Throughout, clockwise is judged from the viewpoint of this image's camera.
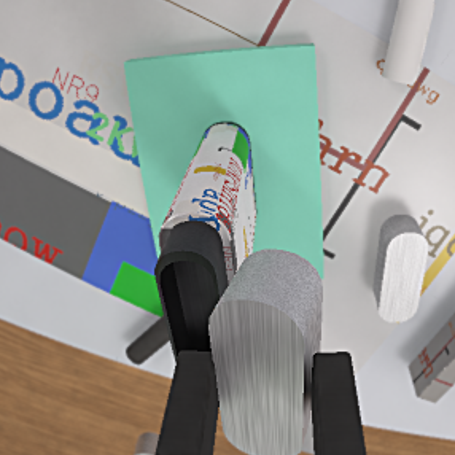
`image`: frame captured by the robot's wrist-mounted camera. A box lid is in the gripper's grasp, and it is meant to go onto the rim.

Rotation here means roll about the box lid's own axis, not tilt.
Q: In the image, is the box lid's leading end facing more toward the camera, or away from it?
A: Away
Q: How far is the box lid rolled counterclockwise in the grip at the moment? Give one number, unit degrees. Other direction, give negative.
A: +1
